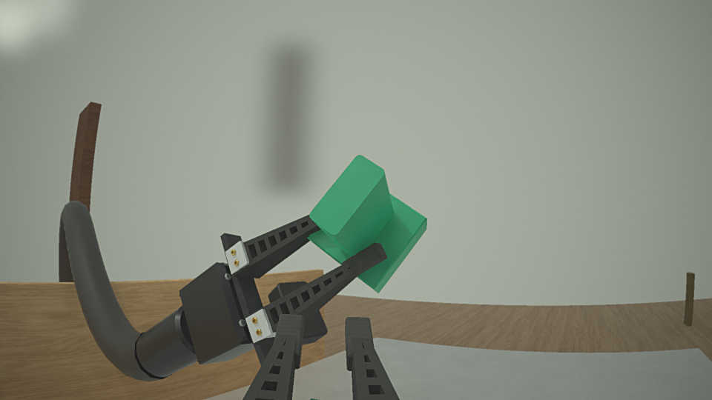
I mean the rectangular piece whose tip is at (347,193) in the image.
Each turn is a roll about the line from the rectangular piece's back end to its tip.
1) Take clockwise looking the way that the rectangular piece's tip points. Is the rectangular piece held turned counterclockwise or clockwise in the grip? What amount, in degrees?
Clockwise, 28°

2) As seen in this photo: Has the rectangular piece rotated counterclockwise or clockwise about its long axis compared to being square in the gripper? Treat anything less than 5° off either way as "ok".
Counterclockwise

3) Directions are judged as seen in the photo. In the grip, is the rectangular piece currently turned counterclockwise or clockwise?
Counterclockwise

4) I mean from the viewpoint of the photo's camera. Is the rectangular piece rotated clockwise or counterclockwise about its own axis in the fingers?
Counterclockwise
